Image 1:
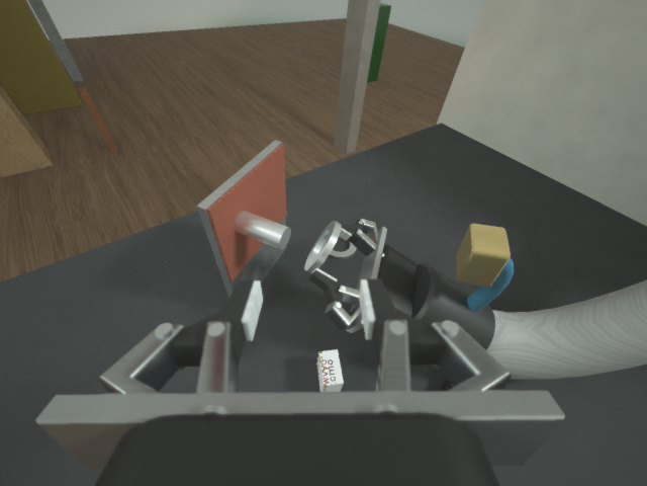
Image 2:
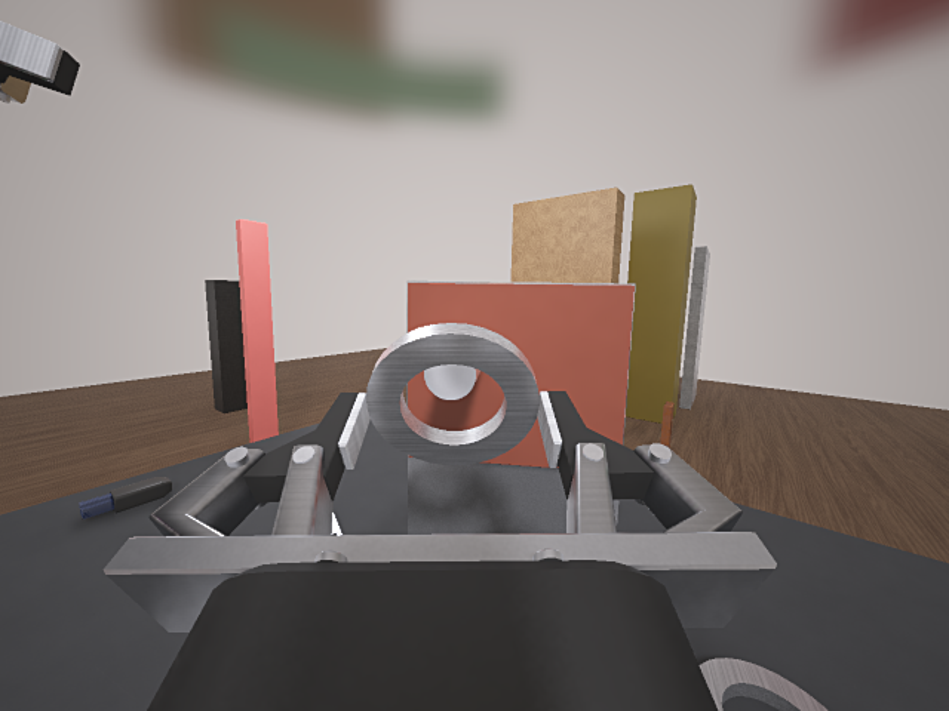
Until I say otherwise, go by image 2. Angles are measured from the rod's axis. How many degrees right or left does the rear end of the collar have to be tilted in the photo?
7° left.

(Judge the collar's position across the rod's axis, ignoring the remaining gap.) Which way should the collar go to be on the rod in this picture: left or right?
left

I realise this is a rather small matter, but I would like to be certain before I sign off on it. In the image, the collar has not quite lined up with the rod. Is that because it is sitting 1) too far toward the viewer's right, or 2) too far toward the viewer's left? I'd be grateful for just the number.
1

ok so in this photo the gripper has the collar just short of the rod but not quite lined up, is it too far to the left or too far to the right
too far to the right

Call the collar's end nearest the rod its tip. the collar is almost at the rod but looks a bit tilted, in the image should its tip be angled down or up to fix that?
its tip should be angled down.
